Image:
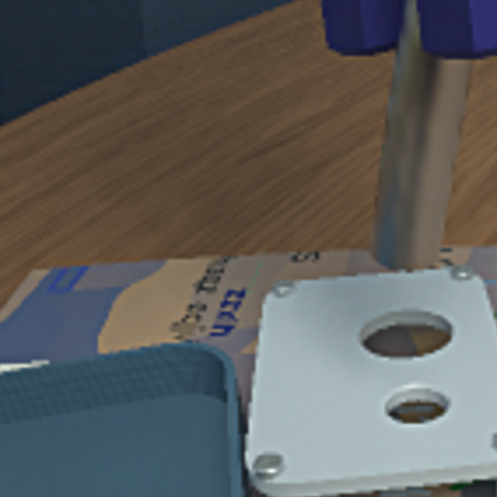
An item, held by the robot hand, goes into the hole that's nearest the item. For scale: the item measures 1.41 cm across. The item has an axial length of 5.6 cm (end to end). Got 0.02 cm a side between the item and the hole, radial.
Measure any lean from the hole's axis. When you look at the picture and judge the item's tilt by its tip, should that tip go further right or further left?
The tip should go further right.

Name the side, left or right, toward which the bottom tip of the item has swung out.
left

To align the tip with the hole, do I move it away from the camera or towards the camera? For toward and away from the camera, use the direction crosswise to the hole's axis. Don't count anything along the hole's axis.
Away

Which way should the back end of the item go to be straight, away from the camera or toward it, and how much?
Away from the camera, 9 degrees.

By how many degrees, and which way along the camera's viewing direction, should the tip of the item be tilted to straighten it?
9° toward the camera
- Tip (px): [404, 251]
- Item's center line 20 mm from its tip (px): [417, 164]
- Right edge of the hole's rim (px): [447, 400]
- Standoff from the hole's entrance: 40.2 mm
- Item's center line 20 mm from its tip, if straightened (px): [399, 157]
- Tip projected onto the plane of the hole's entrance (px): [414, 416]
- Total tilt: 13°
